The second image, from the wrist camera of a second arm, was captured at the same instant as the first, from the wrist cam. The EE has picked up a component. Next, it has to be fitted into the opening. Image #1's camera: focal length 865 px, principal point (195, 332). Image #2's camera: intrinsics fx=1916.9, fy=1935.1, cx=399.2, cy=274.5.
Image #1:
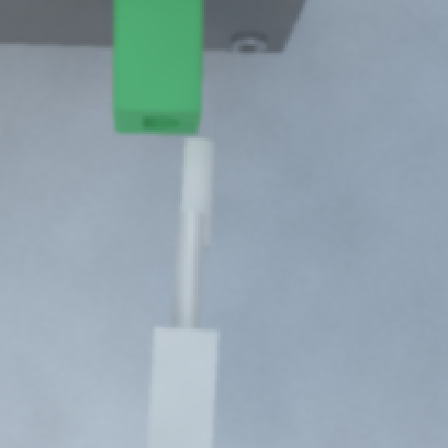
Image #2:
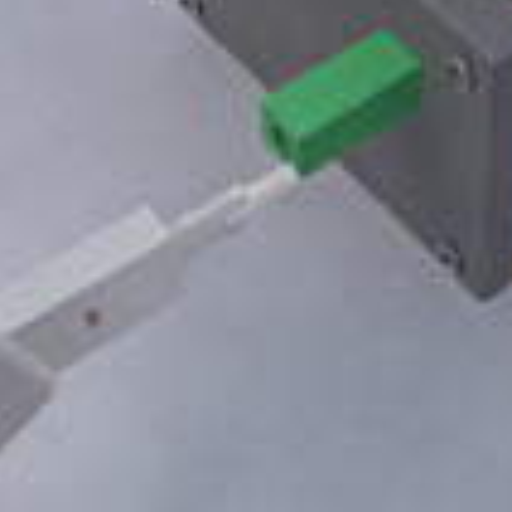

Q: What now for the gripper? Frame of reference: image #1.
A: Tilt the component's rear end 3° right, pivoting on its tip. Roll it 2° clockwise, as seen from its rear end. Shift the component 3.8 mm left and 2.5 mm closer to the camera. Then push it straight in.
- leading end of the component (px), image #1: (196, 142)
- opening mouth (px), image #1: (156, 122)
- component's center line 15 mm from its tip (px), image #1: (187, 296)
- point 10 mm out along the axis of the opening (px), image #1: (155, 228)
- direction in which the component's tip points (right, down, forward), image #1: [0.06, -1.00, 0.01]
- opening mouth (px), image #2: (280, 140)
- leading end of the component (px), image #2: (293, 176)
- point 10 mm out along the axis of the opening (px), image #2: (213, 180)
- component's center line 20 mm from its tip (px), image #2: (153, 258)
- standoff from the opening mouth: 1.1 mm
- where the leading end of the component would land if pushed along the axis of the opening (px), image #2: (300, 172)
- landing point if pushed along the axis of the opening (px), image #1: (196, 130)
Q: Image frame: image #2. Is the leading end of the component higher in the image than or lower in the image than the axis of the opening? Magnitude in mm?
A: 4.5 mm lower
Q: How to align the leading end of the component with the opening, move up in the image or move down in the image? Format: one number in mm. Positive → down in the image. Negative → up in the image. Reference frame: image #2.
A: -4.5
